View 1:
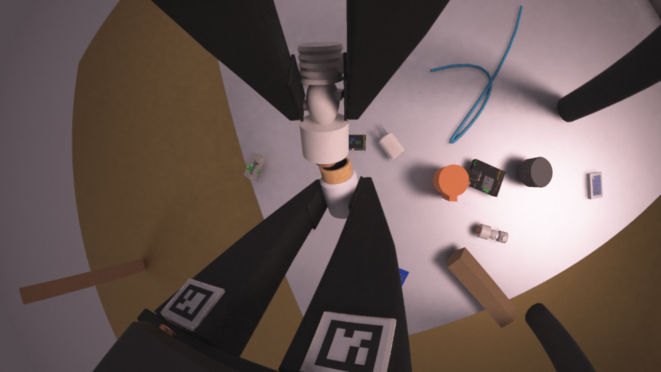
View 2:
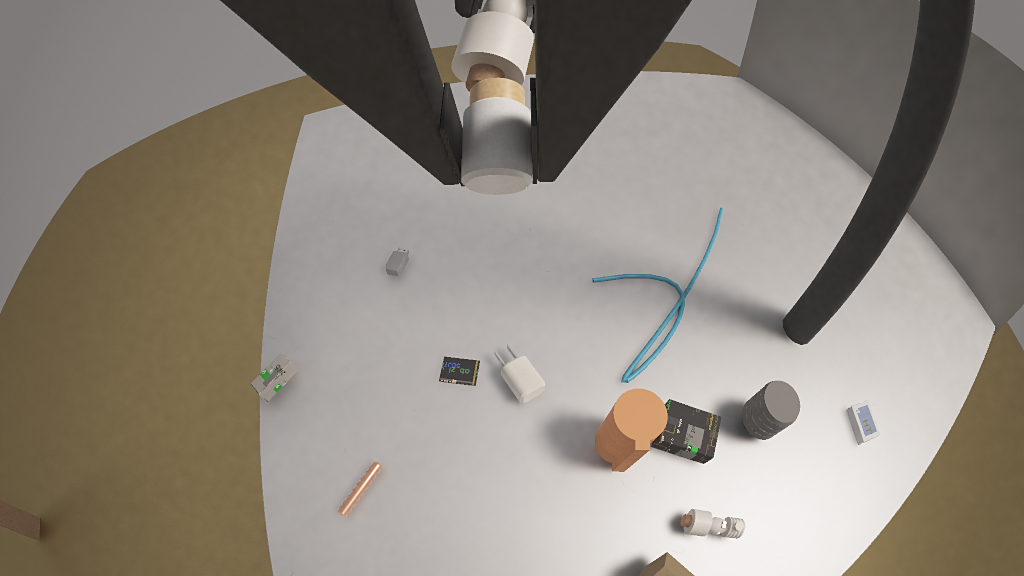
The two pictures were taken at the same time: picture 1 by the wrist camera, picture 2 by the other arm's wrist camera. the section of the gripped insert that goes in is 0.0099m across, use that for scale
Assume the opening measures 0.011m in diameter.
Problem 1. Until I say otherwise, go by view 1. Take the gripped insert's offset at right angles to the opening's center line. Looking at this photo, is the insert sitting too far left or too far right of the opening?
It's sitting too far left.
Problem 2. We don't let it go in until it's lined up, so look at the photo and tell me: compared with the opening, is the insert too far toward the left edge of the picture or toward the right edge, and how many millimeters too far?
Toward the left edge, 3.5 mm
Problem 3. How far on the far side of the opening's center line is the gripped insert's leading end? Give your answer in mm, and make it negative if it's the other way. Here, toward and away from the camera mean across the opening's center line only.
+1.7
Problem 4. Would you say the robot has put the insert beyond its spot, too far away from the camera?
Yes
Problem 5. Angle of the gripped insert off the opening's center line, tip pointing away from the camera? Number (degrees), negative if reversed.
+6
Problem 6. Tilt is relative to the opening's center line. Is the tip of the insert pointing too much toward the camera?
No
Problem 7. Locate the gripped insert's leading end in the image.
x=325, y=161
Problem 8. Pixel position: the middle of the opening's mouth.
x=334, y=163
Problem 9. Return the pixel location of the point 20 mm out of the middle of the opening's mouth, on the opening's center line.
x=323, y=122
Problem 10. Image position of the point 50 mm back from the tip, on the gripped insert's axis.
x=320, y=49
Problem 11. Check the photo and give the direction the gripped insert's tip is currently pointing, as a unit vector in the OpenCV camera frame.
[0.04, 0.78, 0.63]
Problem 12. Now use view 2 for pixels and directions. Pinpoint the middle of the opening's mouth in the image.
x=497, y=91
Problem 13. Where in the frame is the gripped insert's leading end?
x=482, y=89
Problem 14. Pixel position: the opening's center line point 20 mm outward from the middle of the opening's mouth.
x=497, y=37
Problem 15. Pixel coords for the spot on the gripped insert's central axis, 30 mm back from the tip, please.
x=505, y=11
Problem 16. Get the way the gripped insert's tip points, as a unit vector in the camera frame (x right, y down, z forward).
[-0.20, 0.98, -0.03]
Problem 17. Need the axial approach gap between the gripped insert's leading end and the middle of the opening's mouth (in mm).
1.2 mm
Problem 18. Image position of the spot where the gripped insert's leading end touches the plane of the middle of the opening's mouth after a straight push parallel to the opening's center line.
x=482, y=92
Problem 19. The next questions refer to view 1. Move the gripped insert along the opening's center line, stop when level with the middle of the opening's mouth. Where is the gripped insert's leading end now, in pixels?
x=326, y=163
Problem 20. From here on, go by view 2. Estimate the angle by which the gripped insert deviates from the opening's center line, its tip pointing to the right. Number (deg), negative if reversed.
-12
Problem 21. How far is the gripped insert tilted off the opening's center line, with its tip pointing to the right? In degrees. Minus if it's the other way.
-12
